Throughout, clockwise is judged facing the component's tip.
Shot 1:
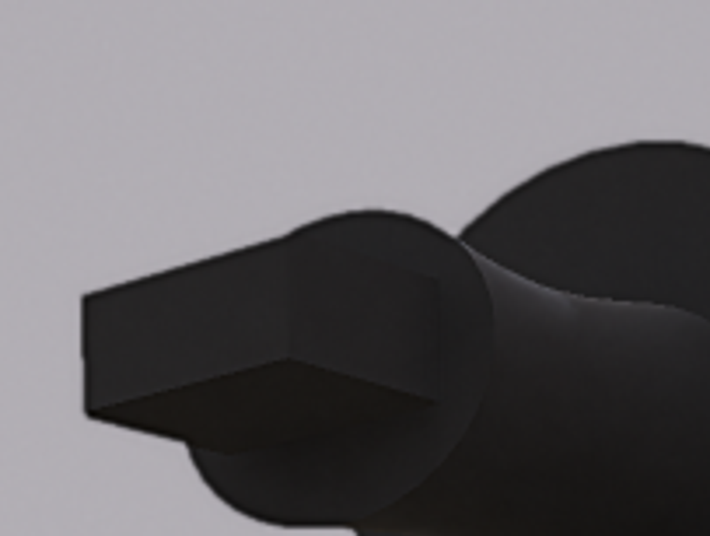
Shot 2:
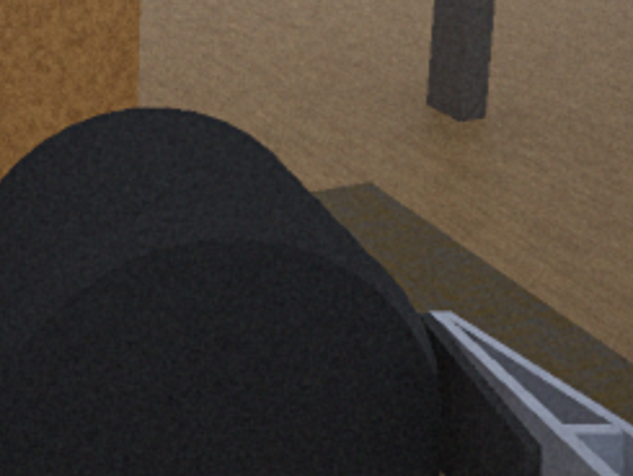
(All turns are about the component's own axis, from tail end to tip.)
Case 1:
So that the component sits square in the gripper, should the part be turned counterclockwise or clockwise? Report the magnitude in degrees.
counterclockwise, 5°
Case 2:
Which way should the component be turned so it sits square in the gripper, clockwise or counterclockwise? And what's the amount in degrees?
counterclockwise, 5°
